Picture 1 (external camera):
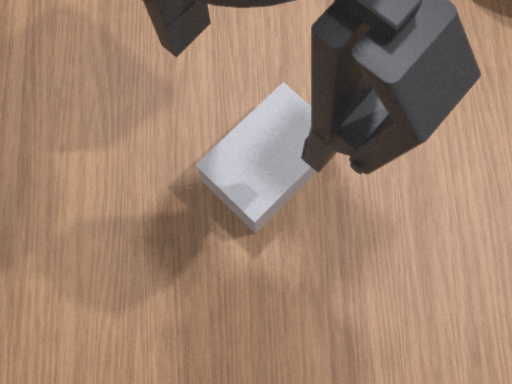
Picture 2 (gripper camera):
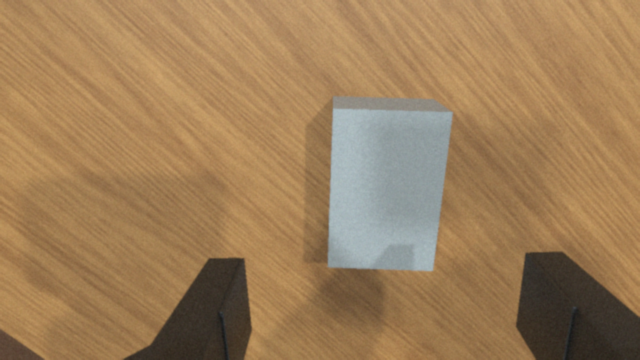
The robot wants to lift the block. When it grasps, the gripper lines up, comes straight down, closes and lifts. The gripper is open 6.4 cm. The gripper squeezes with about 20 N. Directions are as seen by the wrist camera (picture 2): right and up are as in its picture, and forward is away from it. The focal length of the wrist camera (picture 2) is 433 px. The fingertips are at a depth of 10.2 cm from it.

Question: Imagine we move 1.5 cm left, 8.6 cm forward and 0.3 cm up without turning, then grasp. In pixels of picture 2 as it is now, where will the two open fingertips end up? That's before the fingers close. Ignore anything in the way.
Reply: (246, 235) and (392, 232)

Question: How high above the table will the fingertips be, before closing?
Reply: 0.9 cm

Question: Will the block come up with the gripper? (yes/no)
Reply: no

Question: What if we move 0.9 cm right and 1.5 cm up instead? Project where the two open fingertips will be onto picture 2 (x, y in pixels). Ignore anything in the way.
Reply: (285, 232) and (557, 226)

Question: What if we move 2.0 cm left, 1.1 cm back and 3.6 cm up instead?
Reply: (146, 141) and (446, 132)

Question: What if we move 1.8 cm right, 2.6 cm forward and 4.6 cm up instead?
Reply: (322, 119) and (539, 112)
